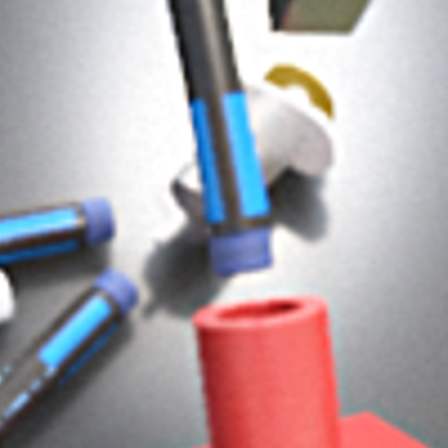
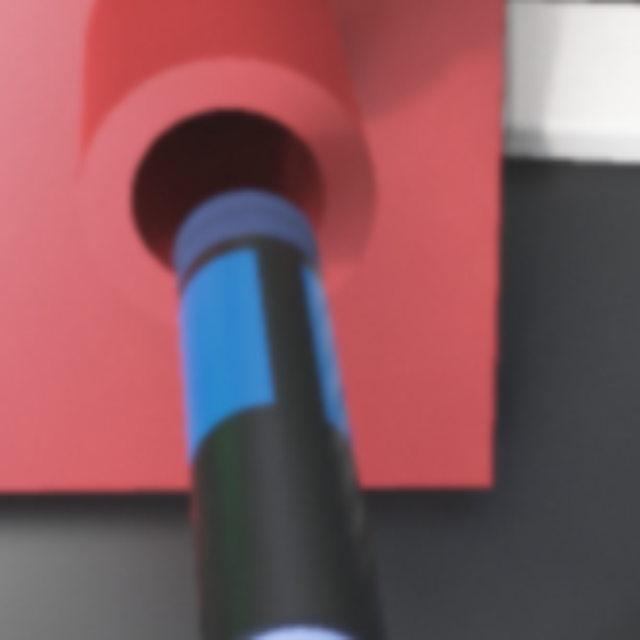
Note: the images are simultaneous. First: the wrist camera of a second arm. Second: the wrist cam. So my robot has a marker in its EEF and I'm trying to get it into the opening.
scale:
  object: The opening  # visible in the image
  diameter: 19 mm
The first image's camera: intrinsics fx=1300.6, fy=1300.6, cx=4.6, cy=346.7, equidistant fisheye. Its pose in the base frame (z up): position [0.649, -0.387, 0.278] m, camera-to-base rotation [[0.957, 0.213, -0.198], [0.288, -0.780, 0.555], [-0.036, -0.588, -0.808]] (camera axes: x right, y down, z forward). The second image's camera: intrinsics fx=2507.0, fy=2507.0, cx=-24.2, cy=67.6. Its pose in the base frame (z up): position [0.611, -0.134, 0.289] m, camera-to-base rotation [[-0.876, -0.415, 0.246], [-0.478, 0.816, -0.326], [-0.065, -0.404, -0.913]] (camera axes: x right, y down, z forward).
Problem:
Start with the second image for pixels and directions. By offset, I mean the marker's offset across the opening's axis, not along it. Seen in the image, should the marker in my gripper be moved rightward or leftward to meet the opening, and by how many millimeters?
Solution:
Leftward, 1.1 mm
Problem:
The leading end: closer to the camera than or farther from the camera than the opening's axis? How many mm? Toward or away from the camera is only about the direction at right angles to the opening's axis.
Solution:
2.1 mm farther
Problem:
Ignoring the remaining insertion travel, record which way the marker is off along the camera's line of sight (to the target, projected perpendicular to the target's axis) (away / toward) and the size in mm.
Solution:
Away, 2.1 mm
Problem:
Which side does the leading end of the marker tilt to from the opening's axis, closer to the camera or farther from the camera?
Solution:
closer
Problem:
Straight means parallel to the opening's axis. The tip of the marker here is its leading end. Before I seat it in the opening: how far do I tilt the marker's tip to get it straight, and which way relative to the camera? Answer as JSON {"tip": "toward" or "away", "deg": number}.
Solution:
{"tip": "away", "deg": 6}
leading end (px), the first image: (246, 273)
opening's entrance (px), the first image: (259, 310)
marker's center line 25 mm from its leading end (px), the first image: (225, 157)
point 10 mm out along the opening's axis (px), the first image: (253, 264)
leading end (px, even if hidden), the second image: (245, 250)
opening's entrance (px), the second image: (227, 199)
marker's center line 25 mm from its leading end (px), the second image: (263, 392)
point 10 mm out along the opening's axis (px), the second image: (232, 239)
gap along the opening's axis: 8.1 mm
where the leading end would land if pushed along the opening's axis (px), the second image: (241, 217)
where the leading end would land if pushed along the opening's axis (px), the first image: (250, 310)
